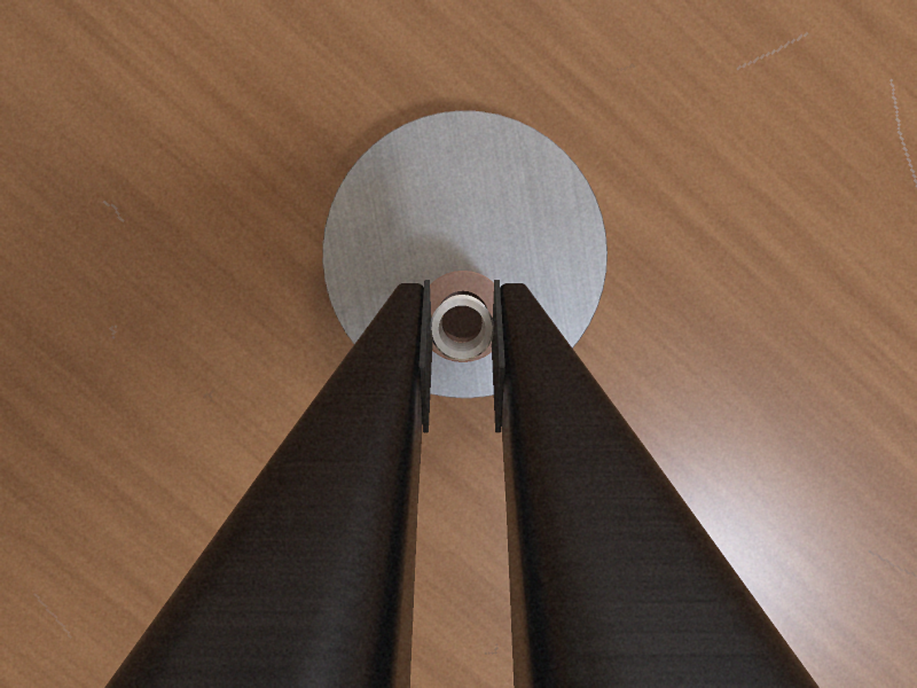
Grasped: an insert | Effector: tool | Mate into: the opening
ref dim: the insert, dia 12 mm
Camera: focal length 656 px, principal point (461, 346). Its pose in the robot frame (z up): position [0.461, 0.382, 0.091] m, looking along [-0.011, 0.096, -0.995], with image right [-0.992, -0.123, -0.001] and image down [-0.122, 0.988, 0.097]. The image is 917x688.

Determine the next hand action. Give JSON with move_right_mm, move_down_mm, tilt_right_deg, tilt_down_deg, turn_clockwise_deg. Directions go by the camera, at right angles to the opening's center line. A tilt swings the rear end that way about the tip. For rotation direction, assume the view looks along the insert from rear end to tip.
{"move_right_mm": 0.2, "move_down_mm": -0.1, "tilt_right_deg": 0, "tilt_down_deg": 0, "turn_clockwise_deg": 0}

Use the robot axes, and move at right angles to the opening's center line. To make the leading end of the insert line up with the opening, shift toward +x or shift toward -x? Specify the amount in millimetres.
0 mm

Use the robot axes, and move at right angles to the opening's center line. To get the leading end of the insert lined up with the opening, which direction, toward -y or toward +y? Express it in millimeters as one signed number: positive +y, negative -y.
0

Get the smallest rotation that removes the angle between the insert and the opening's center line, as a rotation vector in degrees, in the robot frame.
[0, 0, 0]

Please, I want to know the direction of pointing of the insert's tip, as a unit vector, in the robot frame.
[0.00, 0.00, -1.00]

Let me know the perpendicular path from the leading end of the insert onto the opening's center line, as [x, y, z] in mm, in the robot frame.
[-0.2, -0.1, 0.0]
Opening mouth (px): (462, 316)
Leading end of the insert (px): (462, 322)
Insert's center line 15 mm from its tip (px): (462, 327)
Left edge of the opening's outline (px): (437, 316)
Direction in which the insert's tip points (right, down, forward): [0.00, -0.10, 1.00]
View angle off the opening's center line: 3°

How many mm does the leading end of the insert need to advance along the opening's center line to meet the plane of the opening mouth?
Unclear when looking along the axis: roughly 14 to 32 mm. A look from the side would help.
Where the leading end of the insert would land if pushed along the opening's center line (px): (462, 317)
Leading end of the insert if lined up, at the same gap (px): (463, 322)
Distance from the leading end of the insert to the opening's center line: 0 mm
